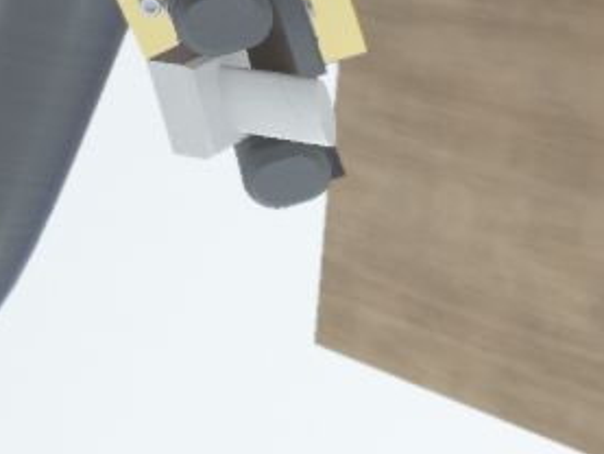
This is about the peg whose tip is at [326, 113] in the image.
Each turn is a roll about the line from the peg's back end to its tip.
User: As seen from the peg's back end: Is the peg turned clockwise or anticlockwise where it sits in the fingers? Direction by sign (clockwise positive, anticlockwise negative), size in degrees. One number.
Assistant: -10
